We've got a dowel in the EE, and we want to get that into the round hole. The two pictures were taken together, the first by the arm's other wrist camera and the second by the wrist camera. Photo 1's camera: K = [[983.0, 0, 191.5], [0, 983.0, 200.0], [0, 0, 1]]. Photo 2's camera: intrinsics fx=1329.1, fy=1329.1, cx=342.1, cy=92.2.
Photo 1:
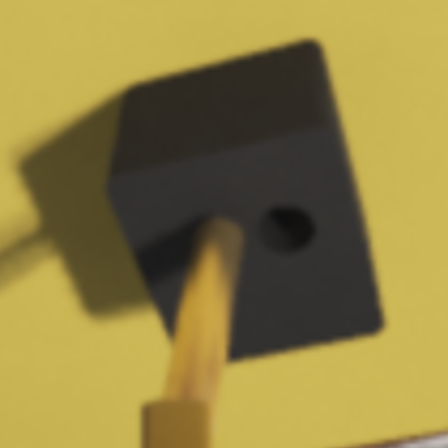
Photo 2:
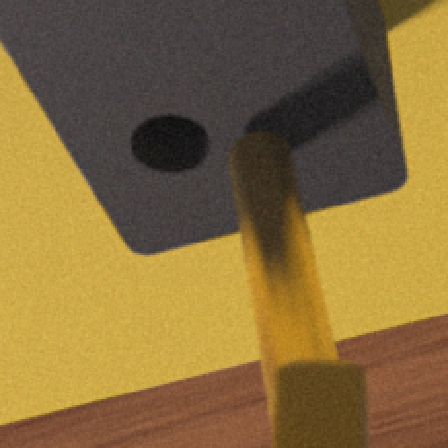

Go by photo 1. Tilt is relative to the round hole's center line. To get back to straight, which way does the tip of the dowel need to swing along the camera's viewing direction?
Away from the camera
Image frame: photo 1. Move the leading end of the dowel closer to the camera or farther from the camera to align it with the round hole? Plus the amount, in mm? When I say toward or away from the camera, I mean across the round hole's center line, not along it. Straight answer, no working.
1 mm farther
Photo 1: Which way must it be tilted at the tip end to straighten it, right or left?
left
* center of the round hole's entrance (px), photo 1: (285, 230)
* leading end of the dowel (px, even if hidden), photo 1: (219, 234)
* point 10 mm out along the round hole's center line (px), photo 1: (288, 273)
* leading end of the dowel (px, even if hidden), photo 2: (259, 153)
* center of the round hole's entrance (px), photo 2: (170, 144)
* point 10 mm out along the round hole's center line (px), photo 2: (167, 210)
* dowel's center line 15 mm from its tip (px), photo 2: (277, 248)
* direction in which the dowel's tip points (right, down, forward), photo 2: [-0.17, -0.59, 0.79]
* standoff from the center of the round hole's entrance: 2 mm
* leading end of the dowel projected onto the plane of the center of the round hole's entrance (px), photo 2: (259, 142)
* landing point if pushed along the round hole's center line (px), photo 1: (219, 226)
